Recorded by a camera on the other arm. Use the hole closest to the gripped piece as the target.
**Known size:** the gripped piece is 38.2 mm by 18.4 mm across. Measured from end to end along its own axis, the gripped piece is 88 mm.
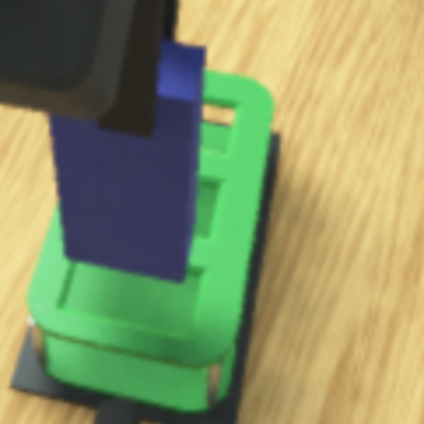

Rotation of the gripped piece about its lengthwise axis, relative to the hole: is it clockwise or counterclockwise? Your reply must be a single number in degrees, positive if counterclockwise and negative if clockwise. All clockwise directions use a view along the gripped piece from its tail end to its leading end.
0
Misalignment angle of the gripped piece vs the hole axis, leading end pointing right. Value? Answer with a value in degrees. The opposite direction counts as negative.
0
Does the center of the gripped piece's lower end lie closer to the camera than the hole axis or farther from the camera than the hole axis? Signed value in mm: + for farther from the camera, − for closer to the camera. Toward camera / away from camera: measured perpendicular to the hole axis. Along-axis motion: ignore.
+1.0
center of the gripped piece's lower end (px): (129, 247)
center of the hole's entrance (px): (132, 288)
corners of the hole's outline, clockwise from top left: (80, 246), (202, 272), (189, 334), (62, 305)
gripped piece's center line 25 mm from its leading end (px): (128, 202)
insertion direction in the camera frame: [0.05, 0.68, 0.73]
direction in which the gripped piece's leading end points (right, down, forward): [0.05, 0.68, 0.73]
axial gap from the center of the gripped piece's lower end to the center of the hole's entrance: 24.8 mm
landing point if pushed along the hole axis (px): (130, 286)
